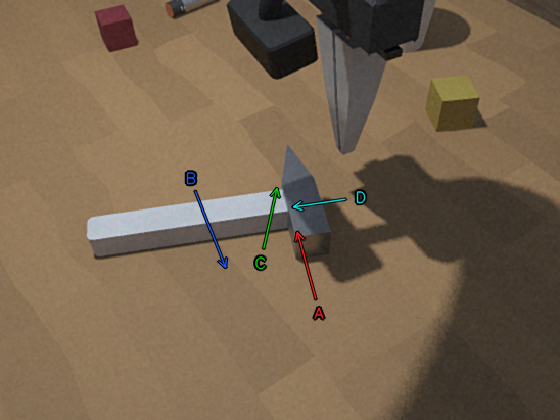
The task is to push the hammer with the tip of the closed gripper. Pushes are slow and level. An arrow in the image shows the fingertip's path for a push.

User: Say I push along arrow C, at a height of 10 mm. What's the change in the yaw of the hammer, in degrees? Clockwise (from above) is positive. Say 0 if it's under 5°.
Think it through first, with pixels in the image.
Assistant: The push goes from (263, 248) to (276, 188).
In the image, it goes mostly up.
The center of mass is at (292, 208).
The push's line passes left of the center of mass.
Pushing up, left of the center of mass, turns it clockwise.
Answer: 52
